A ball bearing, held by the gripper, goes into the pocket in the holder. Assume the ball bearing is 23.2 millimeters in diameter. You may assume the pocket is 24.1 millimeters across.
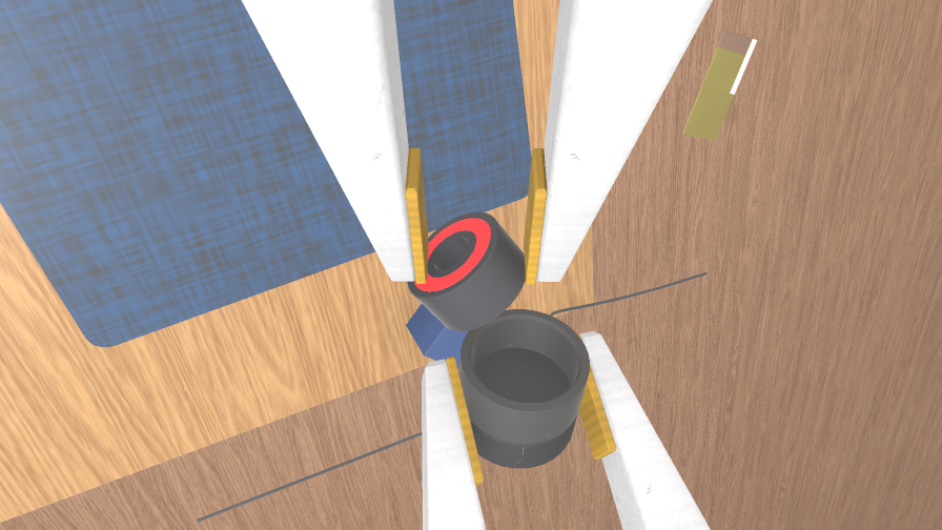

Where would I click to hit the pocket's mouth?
(525, 356)
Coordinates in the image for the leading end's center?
(481, 286)
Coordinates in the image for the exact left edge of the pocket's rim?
(471, 349)
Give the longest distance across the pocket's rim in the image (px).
108 px
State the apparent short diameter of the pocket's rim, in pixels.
83 px
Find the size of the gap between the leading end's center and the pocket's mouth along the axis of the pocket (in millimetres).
14.6 mm
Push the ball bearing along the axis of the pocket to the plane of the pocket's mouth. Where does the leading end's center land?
(477, 331)
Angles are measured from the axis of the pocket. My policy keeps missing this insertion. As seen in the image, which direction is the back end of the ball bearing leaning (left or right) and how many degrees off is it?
Left, 37.0 degrees
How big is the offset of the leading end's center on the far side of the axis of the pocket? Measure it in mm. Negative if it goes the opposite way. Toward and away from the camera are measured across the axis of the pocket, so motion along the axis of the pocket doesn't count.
5.5
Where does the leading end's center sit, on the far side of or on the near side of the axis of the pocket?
Far side
